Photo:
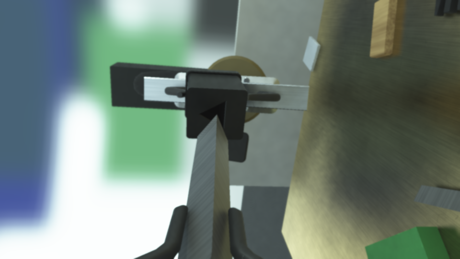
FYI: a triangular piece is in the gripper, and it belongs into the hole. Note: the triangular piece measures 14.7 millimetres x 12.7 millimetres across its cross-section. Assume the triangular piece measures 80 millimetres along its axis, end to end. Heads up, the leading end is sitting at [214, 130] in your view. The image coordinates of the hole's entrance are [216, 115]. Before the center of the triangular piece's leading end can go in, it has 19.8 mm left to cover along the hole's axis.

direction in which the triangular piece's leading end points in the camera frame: [-0.03, -0.43, 0.90]
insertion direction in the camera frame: [-0.12, -0.41, 0.90]
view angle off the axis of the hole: 22°
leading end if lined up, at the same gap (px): [219, 130]
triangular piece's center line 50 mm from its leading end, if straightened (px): [224, 195]
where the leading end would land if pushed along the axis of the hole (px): [211, 114]
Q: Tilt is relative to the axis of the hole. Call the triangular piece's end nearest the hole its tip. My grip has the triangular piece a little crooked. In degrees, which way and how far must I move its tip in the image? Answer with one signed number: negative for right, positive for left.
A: 5°
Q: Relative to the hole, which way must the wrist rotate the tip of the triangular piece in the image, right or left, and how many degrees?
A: Left, 5 degrees
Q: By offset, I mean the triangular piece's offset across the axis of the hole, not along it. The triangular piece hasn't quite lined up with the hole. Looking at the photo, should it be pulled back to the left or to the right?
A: It should be pulled back to the right.
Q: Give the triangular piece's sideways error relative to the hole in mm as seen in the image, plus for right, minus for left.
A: -2.5 mm
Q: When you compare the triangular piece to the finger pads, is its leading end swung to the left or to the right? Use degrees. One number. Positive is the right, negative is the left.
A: 0
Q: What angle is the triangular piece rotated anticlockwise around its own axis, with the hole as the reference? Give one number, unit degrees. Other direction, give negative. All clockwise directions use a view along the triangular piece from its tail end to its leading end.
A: 25
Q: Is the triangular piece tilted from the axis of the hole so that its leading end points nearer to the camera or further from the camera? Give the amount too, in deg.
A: 0°
